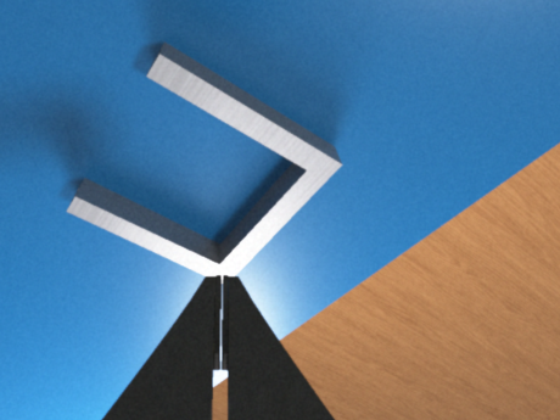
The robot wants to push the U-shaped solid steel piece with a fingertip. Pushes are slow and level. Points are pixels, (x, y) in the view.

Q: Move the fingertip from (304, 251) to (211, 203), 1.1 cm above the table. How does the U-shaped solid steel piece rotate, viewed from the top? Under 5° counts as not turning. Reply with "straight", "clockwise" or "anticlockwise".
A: clockwise
